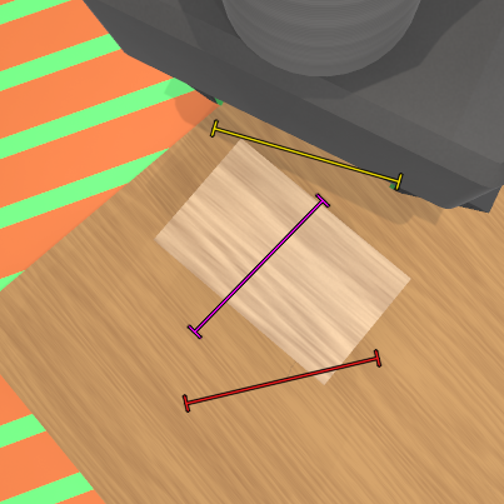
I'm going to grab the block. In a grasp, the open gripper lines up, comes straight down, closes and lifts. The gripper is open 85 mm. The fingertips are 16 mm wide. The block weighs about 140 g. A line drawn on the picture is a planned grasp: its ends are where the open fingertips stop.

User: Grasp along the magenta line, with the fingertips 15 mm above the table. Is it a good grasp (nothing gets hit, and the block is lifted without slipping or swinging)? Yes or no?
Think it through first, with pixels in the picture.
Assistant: Open fingertips: (194, 331) and (322, 200)
Way in: clear.
The fingers overlap it by 42 mm from their tips.
Width at the pads: 51 mm
Once gripped, the pads press on it head-on.
Weight: about 140 g
Center of mass: (285, 262), 8 mm horizontally from the middle of where it's gripped
The pads can hold that.
Answer: Yes
